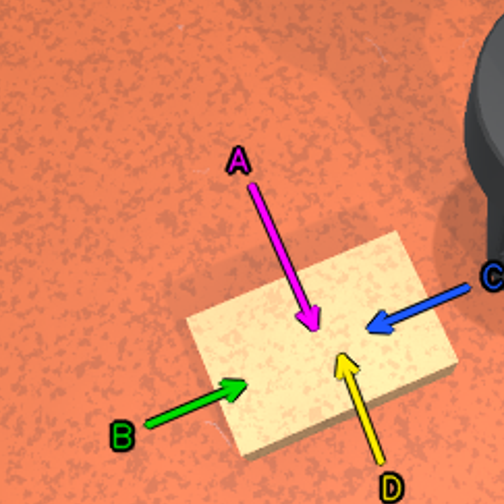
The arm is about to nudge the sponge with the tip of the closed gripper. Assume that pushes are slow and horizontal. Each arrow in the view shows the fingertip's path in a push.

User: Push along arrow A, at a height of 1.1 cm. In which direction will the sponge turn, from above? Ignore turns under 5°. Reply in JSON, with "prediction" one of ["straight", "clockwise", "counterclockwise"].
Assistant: {"prediction": "straight"}
